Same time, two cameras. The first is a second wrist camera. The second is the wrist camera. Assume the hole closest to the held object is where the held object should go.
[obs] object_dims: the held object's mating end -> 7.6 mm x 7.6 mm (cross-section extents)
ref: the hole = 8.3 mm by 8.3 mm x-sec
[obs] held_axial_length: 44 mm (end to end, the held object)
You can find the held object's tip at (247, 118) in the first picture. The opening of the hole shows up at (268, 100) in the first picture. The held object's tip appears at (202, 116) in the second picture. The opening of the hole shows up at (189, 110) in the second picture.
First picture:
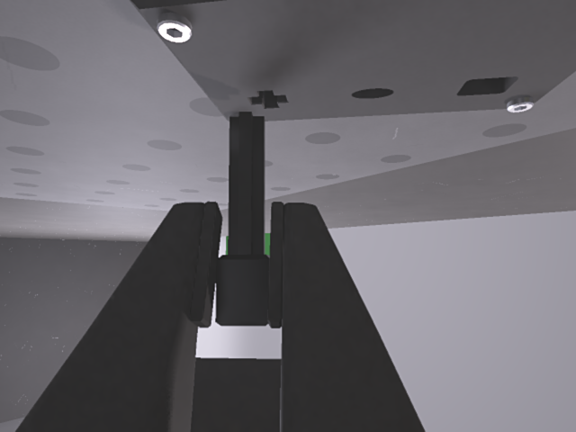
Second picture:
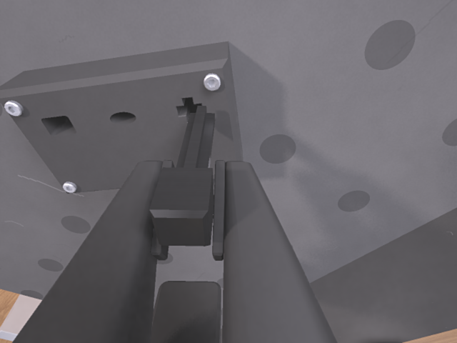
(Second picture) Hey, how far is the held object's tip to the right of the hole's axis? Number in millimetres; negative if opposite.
4.4

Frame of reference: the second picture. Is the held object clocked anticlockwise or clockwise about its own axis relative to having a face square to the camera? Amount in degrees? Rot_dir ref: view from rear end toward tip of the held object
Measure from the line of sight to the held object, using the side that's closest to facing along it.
Anticlockwise, 13°

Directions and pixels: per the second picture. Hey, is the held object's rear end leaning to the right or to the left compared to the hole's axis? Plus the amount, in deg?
Left, 1°

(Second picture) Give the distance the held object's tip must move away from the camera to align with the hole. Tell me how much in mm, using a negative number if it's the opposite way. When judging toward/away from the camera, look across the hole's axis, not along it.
1.2

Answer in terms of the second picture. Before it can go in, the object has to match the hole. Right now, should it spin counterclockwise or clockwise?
counterclockwise

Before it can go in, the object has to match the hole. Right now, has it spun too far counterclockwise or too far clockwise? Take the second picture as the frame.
clockwise

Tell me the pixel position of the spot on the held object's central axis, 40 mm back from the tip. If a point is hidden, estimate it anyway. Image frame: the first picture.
(246, 302)

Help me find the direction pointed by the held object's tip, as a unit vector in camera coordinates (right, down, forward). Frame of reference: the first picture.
[-0.01, -0.99, 0.12]

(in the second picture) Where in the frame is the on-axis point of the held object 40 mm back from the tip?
(184, 216)

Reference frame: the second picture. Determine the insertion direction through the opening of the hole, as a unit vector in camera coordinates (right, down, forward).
[0.01, -0.65, 0.76]

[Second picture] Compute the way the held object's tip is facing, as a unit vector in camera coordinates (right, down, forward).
[0.02, -0.65, 0.76]

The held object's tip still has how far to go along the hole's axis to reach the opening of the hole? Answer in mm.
4.4 mm

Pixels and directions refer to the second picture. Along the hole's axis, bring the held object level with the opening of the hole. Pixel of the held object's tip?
(203, 110)

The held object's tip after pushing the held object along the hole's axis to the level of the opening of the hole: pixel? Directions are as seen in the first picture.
(247, 100)

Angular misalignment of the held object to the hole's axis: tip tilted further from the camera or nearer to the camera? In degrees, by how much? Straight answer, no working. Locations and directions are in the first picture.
0°

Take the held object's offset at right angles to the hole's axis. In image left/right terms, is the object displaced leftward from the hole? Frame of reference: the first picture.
Yes
